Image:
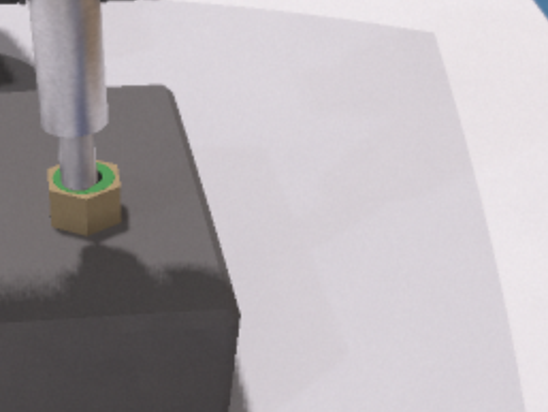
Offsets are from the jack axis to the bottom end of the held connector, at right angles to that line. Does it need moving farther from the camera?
Yes.

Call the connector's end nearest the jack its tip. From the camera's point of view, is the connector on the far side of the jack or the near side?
The near side

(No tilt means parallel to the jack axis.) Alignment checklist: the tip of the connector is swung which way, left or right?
right

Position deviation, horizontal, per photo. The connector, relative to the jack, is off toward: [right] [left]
Left
